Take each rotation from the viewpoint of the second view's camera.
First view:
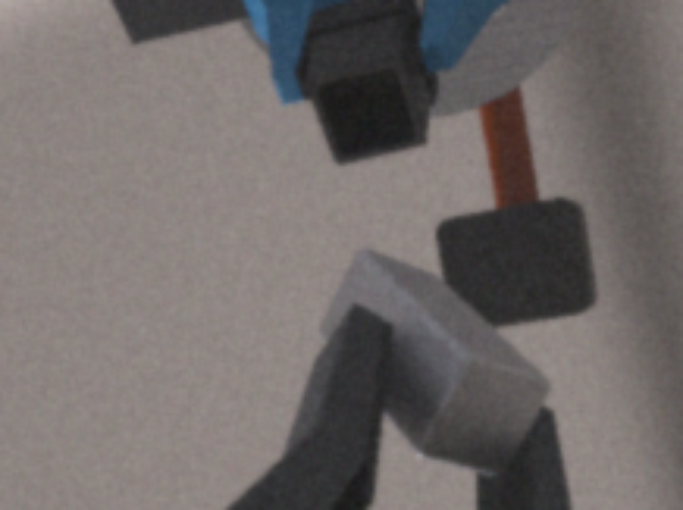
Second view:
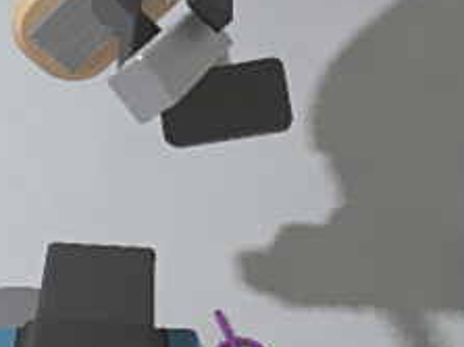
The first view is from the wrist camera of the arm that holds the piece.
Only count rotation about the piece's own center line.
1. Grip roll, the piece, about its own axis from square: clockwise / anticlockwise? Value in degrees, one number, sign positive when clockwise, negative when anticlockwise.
5

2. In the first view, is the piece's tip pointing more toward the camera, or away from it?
away
